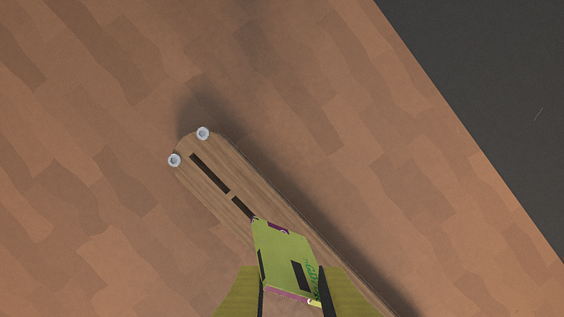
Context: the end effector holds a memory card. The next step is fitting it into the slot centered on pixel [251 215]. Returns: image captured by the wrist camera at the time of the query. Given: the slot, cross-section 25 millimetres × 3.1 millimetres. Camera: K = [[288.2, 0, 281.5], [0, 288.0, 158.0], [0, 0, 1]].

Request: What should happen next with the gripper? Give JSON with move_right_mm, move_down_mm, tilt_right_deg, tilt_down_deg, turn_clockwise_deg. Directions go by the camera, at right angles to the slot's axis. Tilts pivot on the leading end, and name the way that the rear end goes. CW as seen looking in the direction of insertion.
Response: {"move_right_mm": -11.9, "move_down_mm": 3.4, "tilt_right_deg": -8, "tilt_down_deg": -19, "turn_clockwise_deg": 16}

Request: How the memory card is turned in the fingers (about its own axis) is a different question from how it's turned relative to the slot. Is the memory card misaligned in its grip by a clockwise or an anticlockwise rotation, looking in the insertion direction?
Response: Clockwise

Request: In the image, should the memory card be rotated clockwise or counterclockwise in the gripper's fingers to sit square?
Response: counterclockwise
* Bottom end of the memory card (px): [279, 228]
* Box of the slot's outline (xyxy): [230, 195, 271, 236]
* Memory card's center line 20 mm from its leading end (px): [291, 267]
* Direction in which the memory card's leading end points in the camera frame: [-0.20, -0.39, 0.90]
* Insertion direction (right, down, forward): [-0.06, -0.07, 1.00]
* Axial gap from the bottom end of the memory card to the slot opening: 31.2 mm
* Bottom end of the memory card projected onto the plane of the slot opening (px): [276, 208]
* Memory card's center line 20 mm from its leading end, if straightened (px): [282, 248]
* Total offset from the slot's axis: 12.4 mm
